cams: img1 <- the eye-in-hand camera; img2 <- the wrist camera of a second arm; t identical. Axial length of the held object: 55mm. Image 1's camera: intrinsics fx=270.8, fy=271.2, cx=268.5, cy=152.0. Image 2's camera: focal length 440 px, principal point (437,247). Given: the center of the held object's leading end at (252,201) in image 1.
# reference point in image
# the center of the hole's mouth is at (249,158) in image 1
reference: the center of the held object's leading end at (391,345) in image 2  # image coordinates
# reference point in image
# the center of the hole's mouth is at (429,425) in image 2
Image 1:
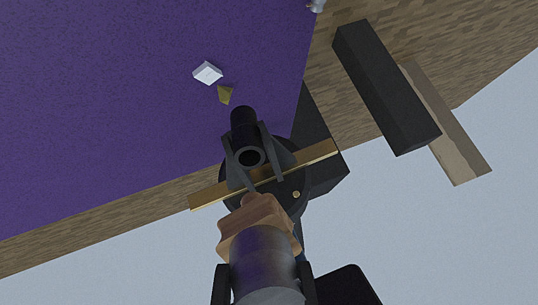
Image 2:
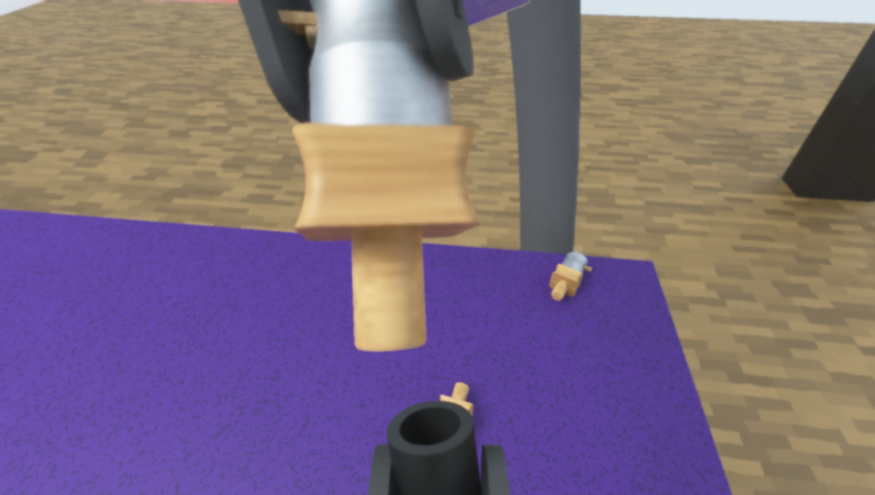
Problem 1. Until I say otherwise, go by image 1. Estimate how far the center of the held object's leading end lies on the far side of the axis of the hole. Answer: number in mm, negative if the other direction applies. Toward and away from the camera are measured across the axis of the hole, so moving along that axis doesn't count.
8.3

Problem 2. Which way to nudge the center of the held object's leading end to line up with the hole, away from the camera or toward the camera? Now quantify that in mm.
Toward, 8.3 mm

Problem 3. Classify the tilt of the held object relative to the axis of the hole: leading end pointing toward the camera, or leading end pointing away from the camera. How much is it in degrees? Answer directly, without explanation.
Away, 17°
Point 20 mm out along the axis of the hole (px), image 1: (254,189)
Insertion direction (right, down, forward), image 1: [-0.16, -0.65, 0.75]
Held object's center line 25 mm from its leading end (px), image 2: (384,181)
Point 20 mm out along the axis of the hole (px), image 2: (414,320)
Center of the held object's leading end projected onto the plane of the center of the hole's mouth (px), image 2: (408,457)
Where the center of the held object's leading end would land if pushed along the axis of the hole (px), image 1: (248,170)

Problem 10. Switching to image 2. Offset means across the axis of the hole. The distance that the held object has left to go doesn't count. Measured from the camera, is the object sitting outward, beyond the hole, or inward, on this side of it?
Inward

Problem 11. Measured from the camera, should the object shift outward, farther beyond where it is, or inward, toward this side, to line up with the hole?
Outward

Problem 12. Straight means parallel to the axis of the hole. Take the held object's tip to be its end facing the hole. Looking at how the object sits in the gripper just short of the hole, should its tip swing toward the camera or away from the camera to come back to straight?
Its tip should swing 16° away from the camera.
